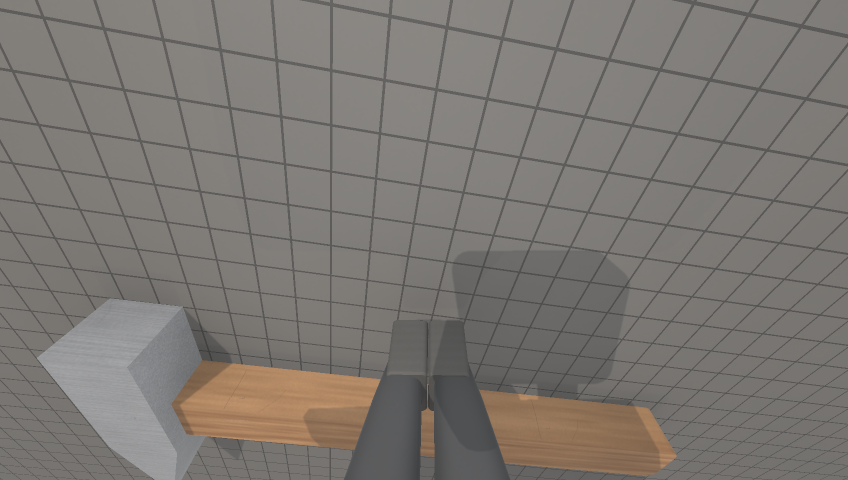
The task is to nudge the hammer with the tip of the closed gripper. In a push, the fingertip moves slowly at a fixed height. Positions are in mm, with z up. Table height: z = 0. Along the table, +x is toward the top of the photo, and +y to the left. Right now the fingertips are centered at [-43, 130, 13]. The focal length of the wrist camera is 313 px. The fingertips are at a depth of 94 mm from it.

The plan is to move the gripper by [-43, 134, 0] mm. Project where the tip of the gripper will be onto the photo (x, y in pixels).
[76, 409]

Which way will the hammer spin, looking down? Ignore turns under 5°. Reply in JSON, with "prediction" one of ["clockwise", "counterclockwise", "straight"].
{"prediction": "counterclockwise"}
